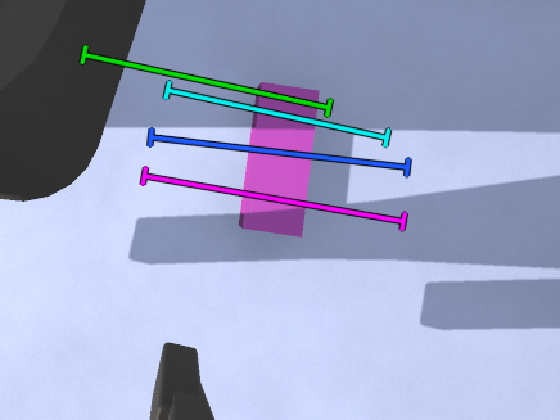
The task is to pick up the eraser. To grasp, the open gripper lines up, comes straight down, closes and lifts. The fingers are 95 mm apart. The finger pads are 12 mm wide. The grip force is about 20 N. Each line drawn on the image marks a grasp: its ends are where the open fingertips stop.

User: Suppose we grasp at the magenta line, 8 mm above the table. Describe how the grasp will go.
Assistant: It's held firmly, and lifts cleanly.
